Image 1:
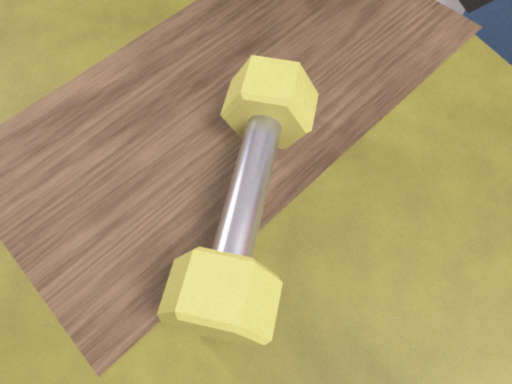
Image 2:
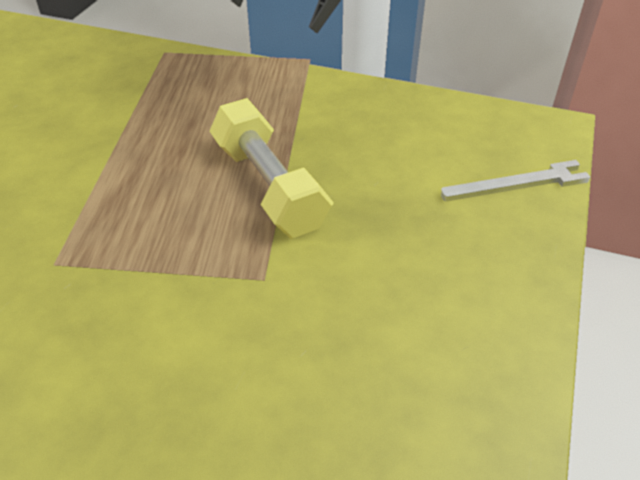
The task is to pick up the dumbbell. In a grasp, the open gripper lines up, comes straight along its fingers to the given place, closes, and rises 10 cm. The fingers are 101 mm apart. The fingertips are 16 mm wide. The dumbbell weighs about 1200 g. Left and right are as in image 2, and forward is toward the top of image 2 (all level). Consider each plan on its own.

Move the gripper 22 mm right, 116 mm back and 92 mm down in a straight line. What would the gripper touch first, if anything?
The dumbbell

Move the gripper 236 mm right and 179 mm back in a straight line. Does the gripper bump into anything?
No.

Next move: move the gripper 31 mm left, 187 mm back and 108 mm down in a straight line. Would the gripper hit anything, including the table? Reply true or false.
true

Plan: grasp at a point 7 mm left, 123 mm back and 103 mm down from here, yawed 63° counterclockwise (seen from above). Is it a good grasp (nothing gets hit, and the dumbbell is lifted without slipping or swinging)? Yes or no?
Yes
